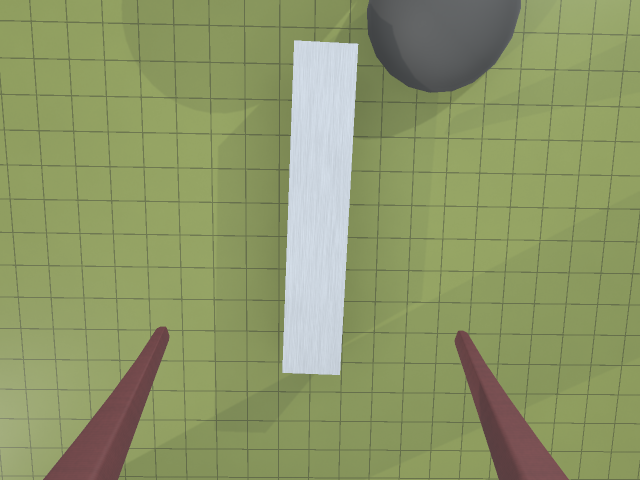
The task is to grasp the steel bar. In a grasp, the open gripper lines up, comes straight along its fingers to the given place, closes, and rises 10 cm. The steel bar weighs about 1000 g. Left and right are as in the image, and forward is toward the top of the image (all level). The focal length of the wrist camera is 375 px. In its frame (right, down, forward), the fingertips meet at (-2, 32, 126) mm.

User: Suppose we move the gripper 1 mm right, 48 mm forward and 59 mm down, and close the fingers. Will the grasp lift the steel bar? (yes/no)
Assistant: yes
